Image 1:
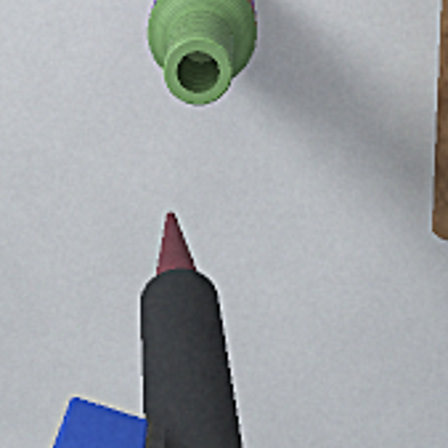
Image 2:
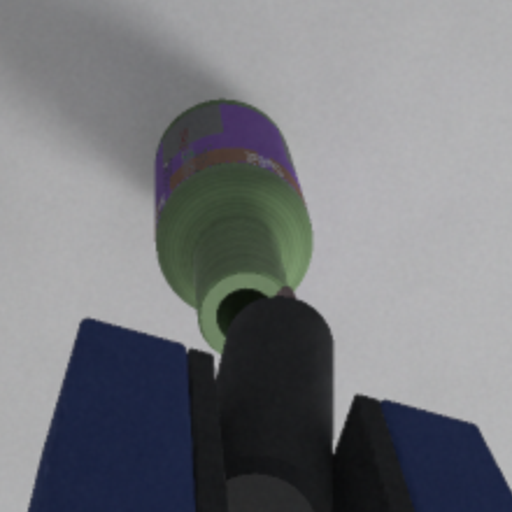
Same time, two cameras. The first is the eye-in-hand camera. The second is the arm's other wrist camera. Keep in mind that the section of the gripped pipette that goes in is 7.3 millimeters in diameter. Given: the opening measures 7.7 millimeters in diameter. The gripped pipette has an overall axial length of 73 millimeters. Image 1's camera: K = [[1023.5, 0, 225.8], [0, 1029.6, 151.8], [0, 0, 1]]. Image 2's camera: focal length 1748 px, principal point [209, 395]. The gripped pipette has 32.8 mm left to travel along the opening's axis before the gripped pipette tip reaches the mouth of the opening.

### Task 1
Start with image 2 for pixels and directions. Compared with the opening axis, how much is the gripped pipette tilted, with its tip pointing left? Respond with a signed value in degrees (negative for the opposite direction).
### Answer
-5
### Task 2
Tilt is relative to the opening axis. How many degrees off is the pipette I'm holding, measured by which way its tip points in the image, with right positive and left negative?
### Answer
5°
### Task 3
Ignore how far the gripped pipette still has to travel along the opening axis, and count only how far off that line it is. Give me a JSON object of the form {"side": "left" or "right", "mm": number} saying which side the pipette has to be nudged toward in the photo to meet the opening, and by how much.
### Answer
{"side": "left", "mm": 5.2}
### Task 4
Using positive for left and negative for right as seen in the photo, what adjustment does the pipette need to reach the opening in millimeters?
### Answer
+5.2 mm
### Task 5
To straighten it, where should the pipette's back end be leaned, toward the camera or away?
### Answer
It should be leaned away from the camera.
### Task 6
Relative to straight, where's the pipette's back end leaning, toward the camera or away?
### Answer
It's leaning toward the camera.
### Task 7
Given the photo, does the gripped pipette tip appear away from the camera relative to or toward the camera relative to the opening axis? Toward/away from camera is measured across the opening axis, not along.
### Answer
toward
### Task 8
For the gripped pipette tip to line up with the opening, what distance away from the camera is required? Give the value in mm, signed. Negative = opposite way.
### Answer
13.6
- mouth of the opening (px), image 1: [198, 72]
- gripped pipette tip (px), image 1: [170, 216]
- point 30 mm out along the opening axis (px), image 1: [192, 122]
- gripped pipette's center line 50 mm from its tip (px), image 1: [192, 433]
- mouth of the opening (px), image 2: [246, 316]
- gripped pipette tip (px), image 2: [286, 292]
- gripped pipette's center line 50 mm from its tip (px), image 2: [268, 431]
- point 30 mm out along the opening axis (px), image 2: [259, 404]
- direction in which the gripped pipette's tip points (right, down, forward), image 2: [0.07, -0.28, 0.96]
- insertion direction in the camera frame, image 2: [-0.03, -0.37, 0.93]
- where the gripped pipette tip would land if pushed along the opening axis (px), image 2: [267, 208]
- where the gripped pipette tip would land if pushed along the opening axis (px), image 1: [180, 147]
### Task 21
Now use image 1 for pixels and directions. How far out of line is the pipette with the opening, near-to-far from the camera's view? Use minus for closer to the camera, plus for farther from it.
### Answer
+14.5 mm
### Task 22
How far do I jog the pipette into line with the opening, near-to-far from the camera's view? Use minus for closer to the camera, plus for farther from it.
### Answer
-14.5 mm
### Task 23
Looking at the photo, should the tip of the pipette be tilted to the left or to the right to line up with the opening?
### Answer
To the right.
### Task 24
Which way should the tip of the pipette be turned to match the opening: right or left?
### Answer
Right
